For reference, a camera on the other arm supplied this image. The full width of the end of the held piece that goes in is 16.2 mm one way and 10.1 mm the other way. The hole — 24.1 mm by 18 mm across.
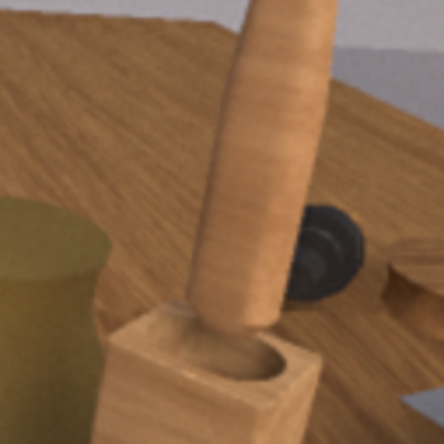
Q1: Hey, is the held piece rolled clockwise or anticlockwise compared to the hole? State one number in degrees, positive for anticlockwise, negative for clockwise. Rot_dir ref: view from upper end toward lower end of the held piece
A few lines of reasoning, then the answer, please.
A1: Across its lower end, its midline runs from [201, 316] to [252, 336]
Matched to the hole, that would run from [201, 316] to [252, 336]
So it's rolled about 0°
Answer: 0

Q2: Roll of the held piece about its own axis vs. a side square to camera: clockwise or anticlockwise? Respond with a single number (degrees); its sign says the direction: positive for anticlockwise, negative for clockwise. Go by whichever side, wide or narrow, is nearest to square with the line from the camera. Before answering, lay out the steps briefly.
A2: Across its lower end, its midline runs from [201, 316] to [252, 336]
Square to the camera, that would run from [198, 320] to [255, 332]
So it's rolled about 22° clockwise
Answer: -22
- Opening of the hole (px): [215, 346]
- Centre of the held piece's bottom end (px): [226, 326]
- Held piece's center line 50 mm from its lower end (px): [287, 32]
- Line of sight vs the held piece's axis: 65°
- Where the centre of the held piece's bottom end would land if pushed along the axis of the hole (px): [223, 340]
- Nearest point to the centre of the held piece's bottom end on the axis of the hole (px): [218, 332]
